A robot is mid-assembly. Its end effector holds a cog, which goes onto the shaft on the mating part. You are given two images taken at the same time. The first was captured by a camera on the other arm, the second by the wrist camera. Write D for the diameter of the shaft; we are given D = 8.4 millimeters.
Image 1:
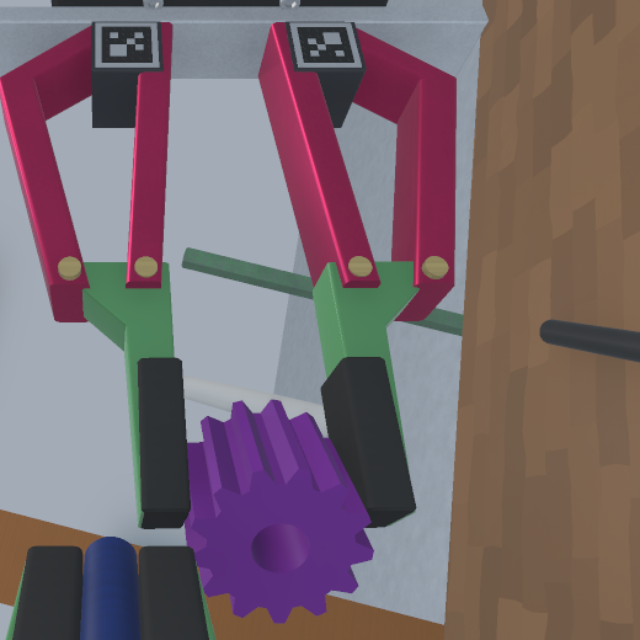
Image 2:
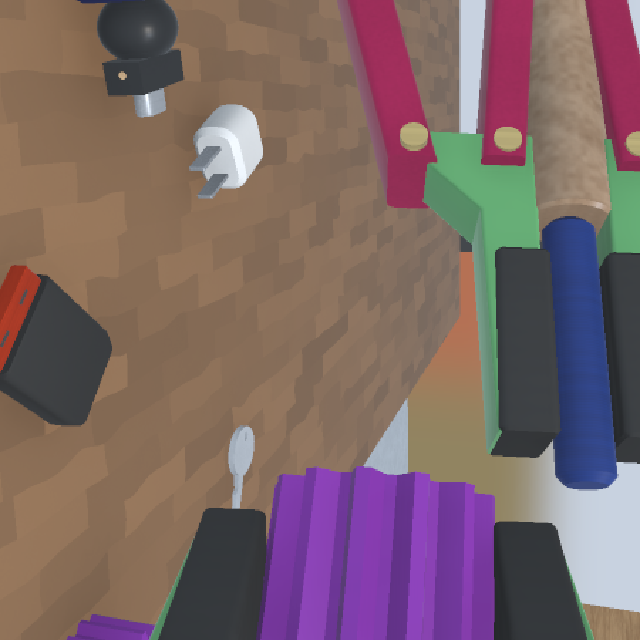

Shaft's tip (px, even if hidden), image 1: (110, 554)
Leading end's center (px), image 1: (280, 548)
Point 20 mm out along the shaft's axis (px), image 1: (110, 483)
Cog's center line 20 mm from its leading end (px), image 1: (259, 478)
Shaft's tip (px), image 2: (586, 485)
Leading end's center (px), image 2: (384, 493)
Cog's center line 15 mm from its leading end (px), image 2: (375, 614)
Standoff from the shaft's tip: 2.3 mm
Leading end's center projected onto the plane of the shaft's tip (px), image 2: (385, 476)
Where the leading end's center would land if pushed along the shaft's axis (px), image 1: (283, 558)

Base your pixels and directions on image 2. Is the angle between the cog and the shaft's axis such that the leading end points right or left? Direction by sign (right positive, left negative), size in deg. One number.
+1.7

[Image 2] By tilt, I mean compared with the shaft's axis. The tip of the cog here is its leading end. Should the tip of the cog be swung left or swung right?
It should be swung left.

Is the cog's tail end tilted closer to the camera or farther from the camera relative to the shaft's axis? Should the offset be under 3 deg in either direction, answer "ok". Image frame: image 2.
ok

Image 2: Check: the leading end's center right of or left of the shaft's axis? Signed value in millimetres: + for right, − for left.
-27.6

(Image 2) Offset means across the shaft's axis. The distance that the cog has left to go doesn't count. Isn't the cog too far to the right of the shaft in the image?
No
